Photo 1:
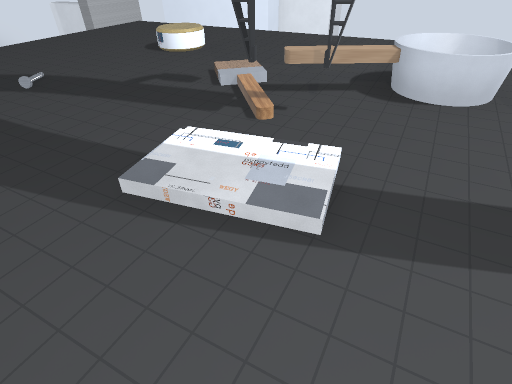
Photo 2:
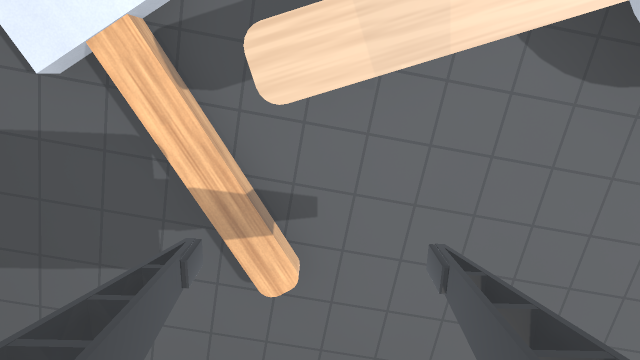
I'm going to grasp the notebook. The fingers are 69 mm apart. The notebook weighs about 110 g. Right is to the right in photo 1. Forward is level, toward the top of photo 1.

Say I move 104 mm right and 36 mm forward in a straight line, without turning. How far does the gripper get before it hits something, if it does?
About 85 mm
